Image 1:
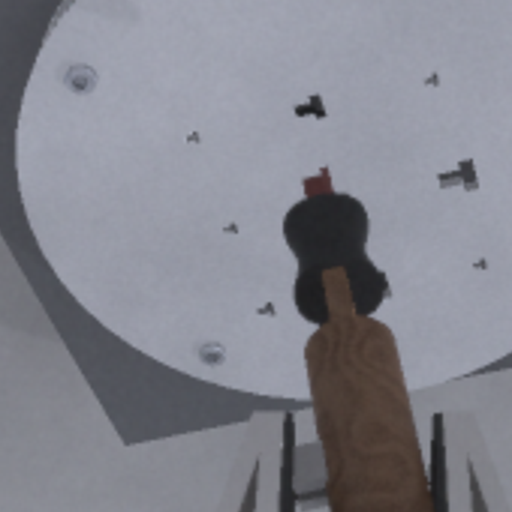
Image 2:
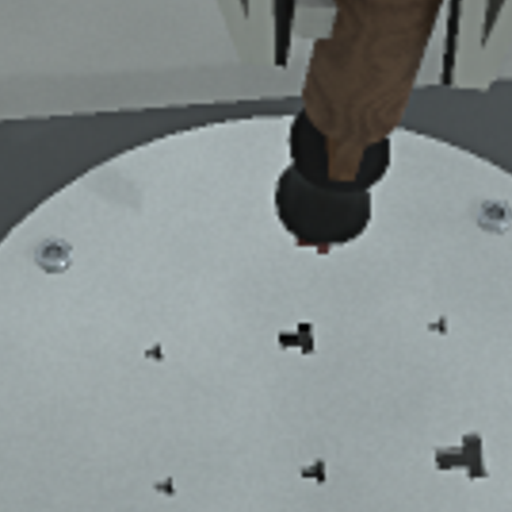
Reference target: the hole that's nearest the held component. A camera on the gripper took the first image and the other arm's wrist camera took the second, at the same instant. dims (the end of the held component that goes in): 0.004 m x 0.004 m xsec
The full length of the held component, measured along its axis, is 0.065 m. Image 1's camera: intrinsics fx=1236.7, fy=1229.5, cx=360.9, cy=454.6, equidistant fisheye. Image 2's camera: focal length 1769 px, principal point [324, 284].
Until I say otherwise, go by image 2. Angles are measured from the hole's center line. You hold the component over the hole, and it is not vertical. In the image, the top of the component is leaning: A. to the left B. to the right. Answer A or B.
B
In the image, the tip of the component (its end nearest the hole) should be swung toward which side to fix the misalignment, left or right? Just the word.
right
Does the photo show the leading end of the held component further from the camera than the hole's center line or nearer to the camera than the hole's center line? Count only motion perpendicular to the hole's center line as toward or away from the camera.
further
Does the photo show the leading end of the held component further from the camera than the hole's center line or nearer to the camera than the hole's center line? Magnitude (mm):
2.2 mm further
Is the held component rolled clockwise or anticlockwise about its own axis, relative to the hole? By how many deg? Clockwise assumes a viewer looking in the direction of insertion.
Can't tell exactly from this view: probably between 15° clockwise and 19° anticlockwise. I'd look again from closer, or from another side.
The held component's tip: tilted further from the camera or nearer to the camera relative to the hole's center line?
further
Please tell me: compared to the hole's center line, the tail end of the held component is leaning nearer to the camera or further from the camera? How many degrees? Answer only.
3° nearer
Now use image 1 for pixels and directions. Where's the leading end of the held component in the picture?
[316, 179]
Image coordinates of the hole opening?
[309, 108]
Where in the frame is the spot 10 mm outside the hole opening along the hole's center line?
[309, 143]
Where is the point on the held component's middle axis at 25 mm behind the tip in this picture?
[339, 297]
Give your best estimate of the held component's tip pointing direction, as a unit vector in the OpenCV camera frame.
[-0.15, -0.77, 0.62]
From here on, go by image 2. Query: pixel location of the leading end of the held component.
[311, 240]
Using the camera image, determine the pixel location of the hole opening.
[296, 339]
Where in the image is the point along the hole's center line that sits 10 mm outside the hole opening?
[297, 304]
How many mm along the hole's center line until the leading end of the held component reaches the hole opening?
23.0 mm
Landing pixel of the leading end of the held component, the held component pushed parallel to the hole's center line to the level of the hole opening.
[307, 325]
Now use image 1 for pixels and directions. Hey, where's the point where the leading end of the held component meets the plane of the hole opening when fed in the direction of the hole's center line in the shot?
[316, 96]
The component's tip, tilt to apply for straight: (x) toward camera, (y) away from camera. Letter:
y
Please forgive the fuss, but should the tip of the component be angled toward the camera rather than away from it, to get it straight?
No
